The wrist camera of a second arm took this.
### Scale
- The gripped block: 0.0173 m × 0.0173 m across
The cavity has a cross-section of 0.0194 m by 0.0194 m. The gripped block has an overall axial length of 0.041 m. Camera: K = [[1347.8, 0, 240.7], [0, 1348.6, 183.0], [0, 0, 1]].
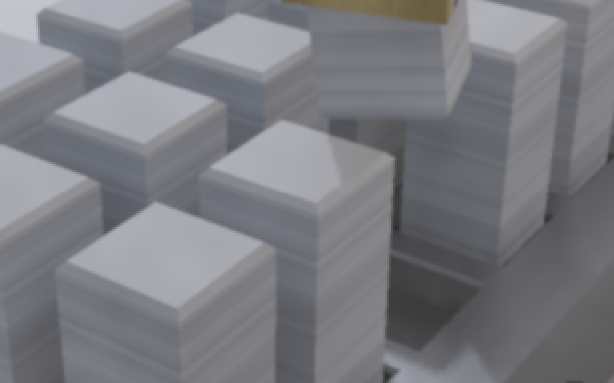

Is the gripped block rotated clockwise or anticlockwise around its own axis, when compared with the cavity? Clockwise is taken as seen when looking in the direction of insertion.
Anticlockwise

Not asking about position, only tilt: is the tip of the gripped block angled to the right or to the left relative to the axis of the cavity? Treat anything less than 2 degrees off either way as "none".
Right

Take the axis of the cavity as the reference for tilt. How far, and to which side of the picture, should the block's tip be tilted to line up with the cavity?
7.9° to the left

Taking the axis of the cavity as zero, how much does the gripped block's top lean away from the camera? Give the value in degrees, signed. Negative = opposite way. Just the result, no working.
3.8

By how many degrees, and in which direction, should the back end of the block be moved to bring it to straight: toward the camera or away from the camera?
3.8°, toward the camera

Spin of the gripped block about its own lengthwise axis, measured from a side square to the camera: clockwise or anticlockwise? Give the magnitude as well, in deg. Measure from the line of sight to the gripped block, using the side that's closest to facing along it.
Clockwise, 15.0 degrees
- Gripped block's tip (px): (398, 96)
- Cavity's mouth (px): (392, 293)
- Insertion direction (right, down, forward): [0.01, 0.87, 0.49]
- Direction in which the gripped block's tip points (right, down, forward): [0.14, 0.90, 0.42]
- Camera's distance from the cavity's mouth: 20.2 cm

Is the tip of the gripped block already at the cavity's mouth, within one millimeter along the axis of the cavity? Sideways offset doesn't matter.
No
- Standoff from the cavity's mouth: 33 mm
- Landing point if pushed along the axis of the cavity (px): (387, 294)
